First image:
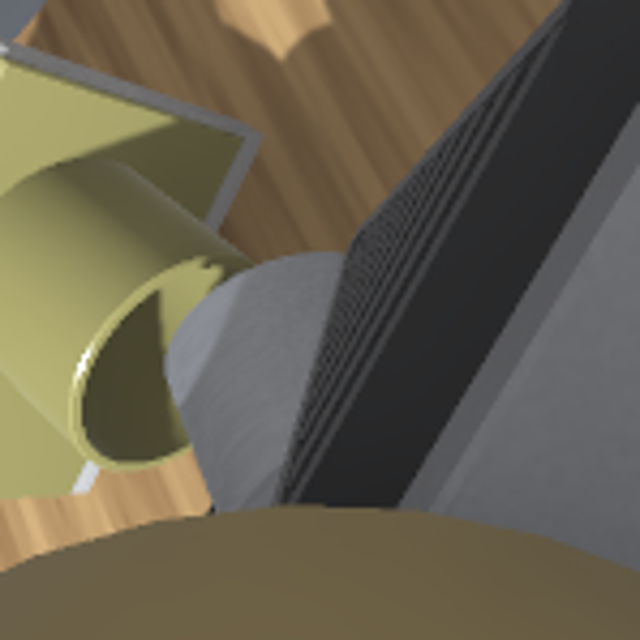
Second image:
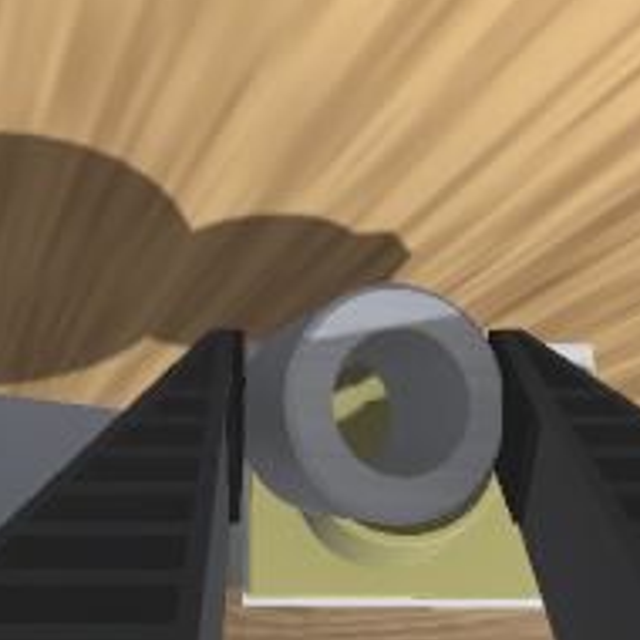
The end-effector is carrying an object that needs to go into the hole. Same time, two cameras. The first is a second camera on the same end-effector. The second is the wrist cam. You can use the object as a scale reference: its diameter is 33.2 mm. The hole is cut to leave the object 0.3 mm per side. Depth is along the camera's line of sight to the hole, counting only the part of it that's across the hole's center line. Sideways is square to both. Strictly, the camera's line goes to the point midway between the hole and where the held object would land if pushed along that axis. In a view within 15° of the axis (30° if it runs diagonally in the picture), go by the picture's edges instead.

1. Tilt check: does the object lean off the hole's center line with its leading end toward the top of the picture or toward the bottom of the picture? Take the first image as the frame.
up
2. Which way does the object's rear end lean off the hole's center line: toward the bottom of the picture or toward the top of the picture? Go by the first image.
down
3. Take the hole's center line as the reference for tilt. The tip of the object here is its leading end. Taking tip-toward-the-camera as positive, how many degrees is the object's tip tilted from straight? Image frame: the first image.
-5 degrees
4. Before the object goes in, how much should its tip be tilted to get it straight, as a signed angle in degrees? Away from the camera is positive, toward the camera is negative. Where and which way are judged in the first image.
-5°
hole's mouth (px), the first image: (181, 368)
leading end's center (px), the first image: (283, 341)
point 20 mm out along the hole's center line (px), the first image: (270, 447)
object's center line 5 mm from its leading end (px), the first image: (296, 368)
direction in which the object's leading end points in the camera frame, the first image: [-0.35, -0.75, 0.56]
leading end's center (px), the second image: (333, 414)
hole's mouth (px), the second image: (401, 441)
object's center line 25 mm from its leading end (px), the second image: (398, 403)
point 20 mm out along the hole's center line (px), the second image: (418, 406)
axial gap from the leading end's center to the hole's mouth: 13.2 mm
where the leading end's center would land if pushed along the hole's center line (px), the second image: (329, 437)
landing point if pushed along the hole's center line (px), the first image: (223, 292)
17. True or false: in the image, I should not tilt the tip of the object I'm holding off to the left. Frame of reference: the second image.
True
